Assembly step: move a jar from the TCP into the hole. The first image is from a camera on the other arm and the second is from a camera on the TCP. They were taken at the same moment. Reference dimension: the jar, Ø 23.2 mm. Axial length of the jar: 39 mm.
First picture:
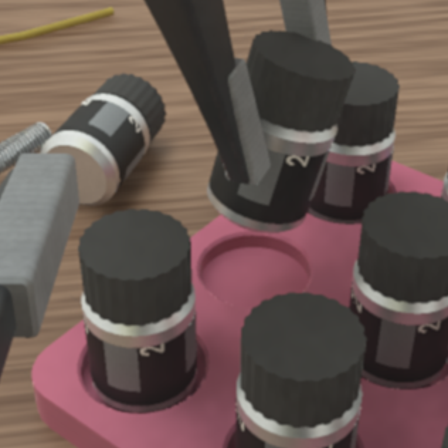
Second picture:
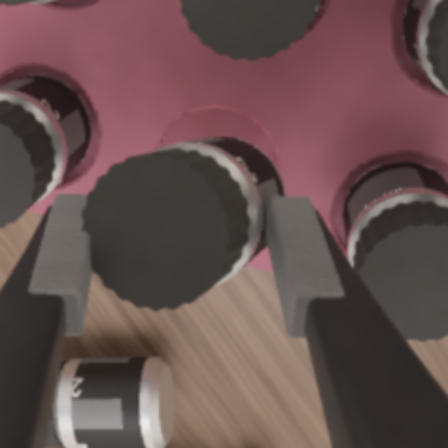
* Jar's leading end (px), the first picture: [254, 208]
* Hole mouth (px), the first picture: [255, 267]
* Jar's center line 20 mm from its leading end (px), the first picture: [279, 132]
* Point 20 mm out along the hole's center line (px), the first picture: [256, 202]
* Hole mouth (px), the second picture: [215, 171]
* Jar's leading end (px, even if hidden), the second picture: [227, 198]
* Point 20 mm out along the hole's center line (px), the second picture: [203, 201]
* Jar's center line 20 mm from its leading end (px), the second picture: [193, 214]
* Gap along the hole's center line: 22 mm
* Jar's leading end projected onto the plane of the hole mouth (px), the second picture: [236, 165]
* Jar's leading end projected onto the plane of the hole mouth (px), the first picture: [252, 281]
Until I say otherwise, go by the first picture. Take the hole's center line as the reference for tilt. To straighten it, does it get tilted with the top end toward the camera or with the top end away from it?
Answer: Top toward
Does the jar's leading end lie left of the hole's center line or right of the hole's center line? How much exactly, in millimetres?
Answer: Left, 1 mm
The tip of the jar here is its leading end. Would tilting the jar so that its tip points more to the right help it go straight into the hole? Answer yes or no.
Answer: yes
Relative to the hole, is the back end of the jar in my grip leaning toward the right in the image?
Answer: Yes
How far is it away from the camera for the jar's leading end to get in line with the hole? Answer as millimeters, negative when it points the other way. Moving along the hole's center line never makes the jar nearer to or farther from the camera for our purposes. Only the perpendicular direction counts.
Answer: 5
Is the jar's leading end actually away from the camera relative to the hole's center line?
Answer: No
